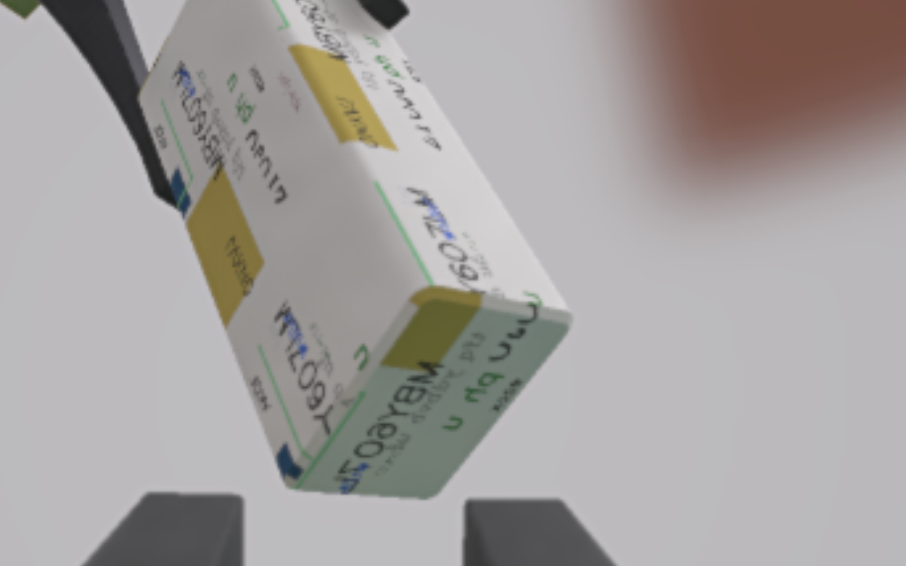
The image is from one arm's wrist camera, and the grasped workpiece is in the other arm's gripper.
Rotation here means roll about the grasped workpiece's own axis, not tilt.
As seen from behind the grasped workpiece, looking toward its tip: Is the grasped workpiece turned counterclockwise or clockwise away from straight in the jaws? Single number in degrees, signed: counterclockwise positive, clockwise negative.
-21.1
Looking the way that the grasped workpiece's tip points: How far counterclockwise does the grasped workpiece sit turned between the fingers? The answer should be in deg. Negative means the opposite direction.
-21.1
